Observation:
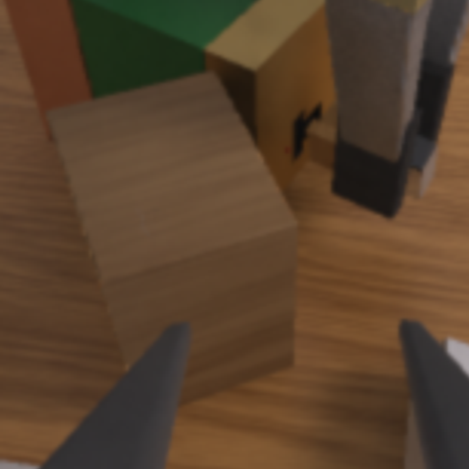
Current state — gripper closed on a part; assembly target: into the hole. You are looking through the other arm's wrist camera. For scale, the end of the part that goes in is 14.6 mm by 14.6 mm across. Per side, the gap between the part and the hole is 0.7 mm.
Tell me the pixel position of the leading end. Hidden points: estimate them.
(320, 126)

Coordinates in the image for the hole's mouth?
(307, 126)

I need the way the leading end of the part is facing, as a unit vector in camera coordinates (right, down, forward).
[-0.87, -0.42, 0.27]

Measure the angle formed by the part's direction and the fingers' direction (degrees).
90

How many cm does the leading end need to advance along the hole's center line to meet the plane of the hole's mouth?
0.5 cm

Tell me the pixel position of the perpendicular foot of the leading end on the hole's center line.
(322, 133)

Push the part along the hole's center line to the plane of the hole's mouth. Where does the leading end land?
(304, 120)

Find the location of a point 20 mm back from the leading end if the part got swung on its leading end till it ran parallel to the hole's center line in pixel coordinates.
(382, 153)

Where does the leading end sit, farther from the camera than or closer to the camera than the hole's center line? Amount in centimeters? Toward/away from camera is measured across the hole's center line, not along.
Can't tell exactly from this view: probably between 0.8 cm closer and 0.3 cm farther. I'd look again from closer, or from another side.

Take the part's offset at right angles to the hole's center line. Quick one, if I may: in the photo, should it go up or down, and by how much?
Down, 1 mm

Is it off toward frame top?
Yes

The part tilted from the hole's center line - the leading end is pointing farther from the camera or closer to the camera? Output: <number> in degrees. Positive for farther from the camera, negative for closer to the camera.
-1

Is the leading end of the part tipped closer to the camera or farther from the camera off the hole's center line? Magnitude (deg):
1° closer

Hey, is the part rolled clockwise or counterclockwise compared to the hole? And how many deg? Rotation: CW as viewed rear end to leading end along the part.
Hard to tell from this view: probably between 2° clockwise and 26° counterclockwise. A closer look or another angle would help.
